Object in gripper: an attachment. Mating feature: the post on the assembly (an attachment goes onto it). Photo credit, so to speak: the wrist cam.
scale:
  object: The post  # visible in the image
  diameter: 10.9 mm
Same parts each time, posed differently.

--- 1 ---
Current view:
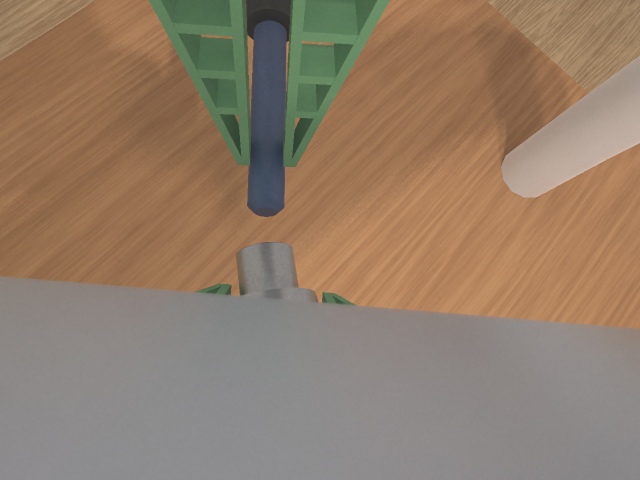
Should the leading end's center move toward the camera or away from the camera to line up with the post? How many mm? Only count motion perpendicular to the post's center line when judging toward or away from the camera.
away, 1.6 mm
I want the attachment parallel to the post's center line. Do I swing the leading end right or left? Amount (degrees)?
right, 8 degrees

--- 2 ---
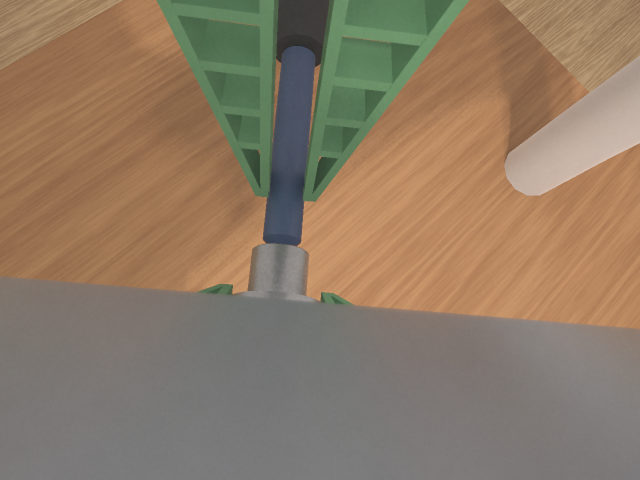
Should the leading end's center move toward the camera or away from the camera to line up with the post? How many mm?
0.0 mm
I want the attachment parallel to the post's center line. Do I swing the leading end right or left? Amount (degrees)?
0 degrees

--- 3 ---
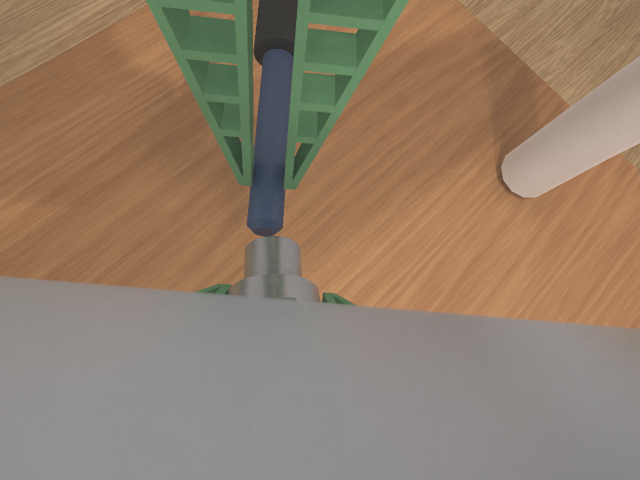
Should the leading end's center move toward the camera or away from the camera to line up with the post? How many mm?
away, 3.9 mm
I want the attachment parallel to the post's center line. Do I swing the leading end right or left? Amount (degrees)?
right, 4 degrees

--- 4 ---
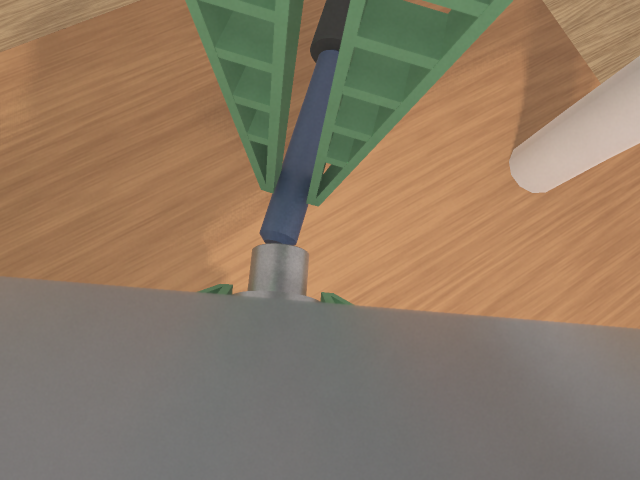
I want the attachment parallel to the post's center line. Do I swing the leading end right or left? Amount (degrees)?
right, 12 degrees

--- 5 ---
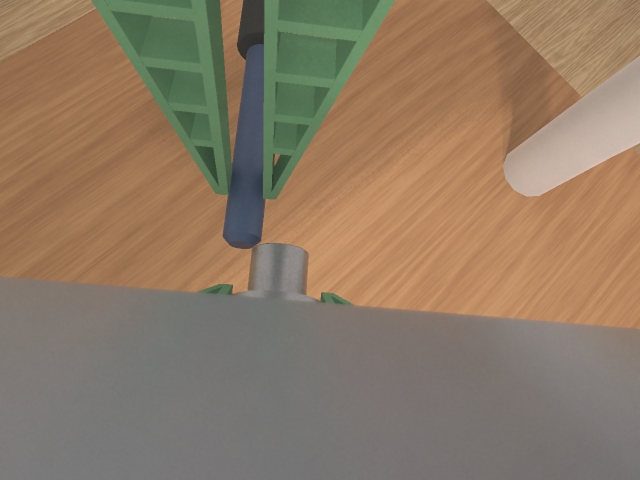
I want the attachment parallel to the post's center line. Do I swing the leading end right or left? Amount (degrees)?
0 degrees
